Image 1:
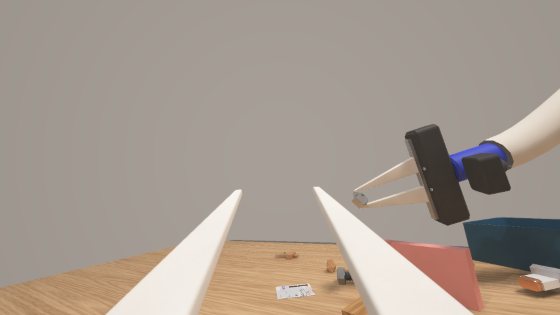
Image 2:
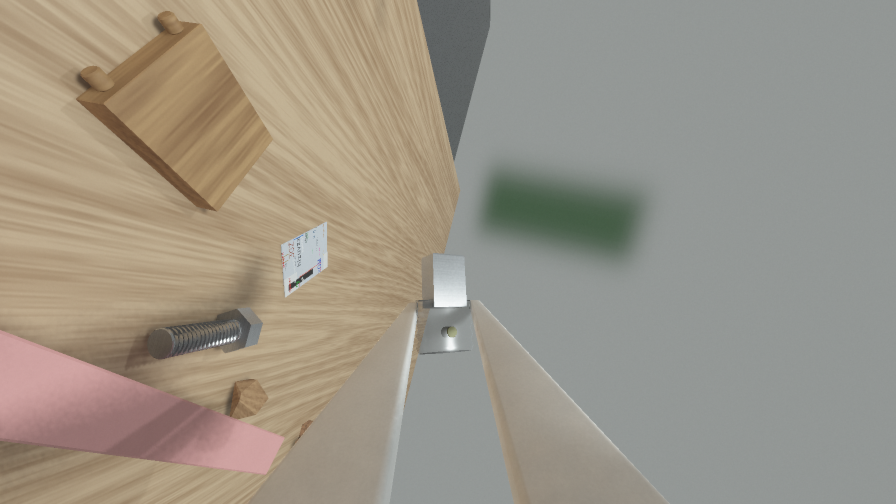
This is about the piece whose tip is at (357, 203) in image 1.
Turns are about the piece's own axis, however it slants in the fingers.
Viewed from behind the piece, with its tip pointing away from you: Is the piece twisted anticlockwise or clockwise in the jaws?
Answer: Clockwise

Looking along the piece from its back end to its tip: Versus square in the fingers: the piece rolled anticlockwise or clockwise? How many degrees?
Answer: 29 degrees clockwise

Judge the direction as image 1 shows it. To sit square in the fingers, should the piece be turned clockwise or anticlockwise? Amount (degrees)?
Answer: 29 degrees clockwise
